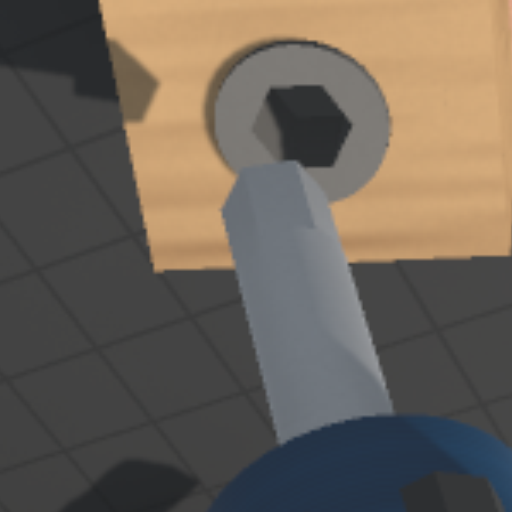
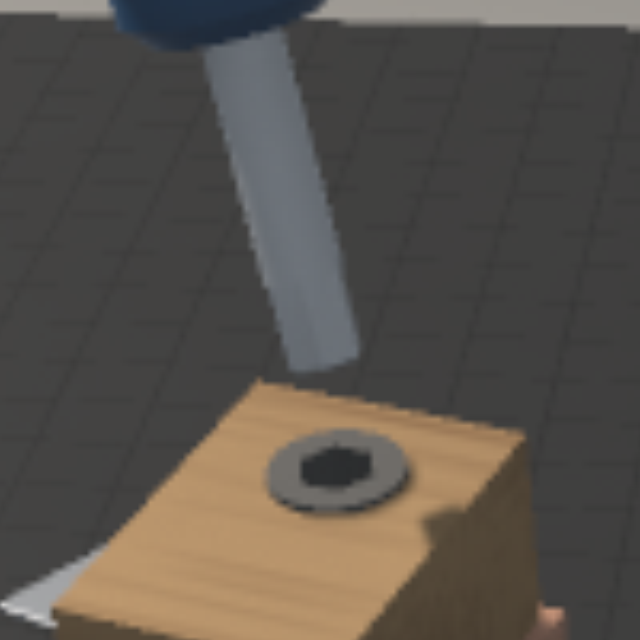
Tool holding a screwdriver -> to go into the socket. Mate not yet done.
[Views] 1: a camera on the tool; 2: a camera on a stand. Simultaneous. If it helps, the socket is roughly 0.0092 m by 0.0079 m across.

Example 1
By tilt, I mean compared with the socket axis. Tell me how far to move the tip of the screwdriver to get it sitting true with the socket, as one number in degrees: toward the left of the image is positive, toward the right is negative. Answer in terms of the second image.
7.9°

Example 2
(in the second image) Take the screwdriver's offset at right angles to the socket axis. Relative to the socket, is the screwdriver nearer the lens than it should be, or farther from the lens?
Nearer

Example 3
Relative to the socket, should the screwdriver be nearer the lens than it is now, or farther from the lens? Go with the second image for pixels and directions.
Farther

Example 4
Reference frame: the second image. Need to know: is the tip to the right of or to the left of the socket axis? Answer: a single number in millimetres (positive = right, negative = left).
0

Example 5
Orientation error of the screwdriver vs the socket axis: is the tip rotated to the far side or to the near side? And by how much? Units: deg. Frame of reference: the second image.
16.9° to the near side

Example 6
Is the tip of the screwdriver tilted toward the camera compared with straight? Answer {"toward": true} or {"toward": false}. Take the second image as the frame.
{"toward": true}
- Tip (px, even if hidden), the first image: (272, 197)
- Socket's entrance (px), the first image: (301, 127)
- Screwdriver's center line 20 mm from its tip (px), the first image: (315, 352)
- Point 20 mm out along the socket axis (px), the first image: (272, 237)
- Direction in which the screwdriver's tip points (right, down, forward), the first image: [-0.25, -0.71, 0.66]
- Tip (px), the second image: (326, 362)
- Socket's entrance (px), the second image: (336, 468)
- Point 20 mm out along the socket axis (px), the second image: (318, 312)
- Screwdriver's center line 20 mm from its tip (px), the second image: (280, 186)
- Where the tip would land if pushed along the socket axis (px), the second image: (339, 472)
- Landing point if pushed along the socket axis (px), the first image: (292, 121)

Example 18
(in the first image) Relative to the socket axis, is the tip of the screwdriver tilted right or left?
Left

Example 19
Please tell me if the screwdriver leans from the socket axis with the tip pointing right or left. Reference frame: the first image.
Left
